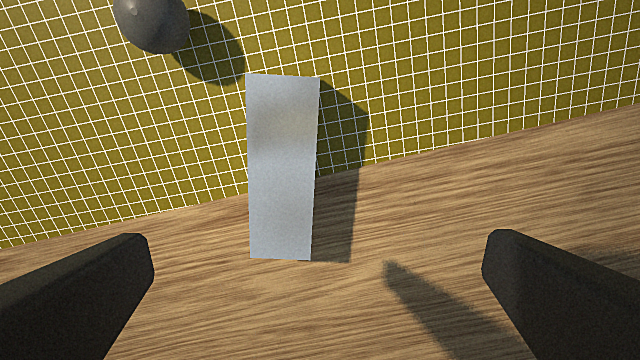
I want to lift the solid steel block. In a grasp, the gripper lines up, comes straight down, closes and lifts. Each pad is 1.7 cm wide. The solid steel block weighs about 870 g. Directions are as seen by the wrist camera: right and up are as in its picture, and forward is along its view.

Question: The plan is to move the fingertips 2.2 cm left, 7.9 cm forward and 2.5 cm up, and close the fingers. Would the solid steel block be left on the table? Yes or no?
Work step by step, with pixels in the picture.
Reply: Open fingertips: (192, 175) and (368, 174)
Their height above the table: 2.1 cm
Way in: clear.
The fingers overlap it by 0.8 cm from their tips.
Width at the pads: 3.7 cm
Once gripped, the pads press on it head-on.
Weight: about 870 g
Center of mass: (284, 169), 0.1 cm horizontally from the middle of where it's gripped
The pads can hold that.
Answer: No

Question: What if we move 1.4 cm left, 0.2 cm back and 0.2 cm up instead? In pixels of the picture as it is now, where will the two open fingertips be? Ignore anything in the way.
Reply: (99, 250) and (442, 246)

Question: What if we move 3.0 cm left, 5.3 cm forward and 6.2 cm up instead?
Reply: (152, 99) and (361, 98)

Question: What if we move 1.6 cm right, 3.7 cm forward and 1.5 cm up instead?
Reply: (237, 199) and (472, 197)

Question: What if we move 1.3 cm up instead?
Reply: (150, 214) and (484, 211)

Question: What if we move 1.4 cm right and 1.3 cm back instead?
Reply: (175, 268) and (564, 264)

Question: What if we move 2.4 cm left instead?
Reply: (71, 256) and (405, 252)

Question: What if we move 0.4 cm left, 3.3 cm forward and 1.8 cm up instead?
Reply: (187, 191) and (431, 189)
